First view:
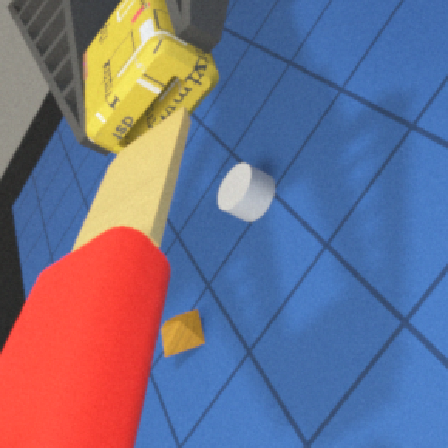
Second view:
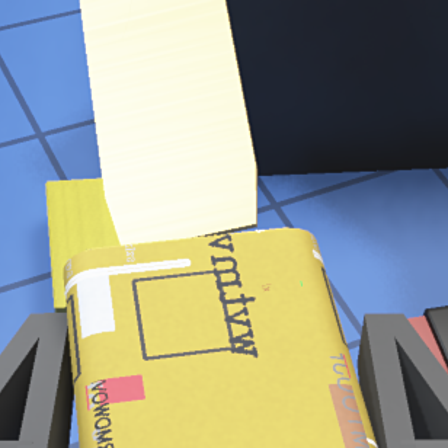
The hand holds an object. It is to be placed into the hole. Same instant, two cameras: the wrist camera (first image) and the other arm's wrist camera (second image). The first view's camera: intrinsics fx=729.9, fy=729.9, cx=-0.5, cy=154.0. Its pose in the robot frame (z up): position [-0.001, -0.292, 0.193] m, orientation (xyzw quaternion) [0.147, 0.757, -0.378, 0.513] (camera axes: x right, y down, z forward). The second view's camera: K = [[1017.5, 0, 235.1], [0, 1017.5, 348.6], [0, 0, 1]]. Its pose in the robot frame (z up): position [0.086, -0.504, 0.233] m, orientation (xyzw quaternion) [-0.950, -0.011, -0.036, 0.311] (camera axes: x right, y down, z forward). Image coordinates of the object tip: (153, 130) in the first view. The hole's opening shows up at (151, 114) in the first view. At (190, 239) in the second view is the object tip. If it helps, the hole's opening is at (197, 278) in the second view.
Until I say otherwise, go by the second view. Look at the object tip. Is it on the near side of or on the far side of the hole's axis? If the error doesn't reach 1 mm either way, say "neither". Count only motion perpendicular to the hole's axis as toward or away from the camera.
neither
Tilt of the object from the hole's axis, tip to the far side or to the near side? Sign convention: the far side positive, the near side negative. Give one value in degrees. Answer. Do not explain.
16
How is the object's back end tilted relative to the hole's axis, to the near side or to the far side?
Near side
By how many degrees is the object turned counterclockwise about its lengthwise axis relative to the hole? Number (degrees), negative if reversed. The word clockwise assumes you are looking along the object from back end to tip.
-14
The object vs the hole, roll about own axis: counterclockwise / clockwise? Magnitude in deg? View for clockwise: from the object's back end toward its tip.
Clockwise, 14°
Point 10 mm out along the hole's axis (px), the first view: (155, 138)
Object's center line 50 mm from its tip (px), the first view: (110, 253)
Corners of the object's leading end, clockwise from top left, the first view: (121, 150), (184, 105), (187, 109), (125, 153)
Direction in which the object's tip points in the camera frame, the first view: [0.32, -0.42, 0.85]
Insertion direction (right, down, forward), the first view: [0.08, -0.56, 0.82]
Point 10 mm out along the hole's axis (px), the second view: (185, 220)
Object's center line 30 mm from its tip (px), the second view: (159, 45)
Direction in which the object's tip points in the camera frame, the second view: [0.16, 0.93, -0.34]
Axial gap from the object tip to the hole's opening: 7 mm
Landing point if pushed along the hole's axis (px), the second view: (197, 278)
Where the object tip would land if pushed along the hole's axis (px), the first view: (151, 114)
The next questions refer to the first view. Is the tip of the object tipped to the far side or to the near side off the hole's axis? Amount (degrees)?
Far side, 11°
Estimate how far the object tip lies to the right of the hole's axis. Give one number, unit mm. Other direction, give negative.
0
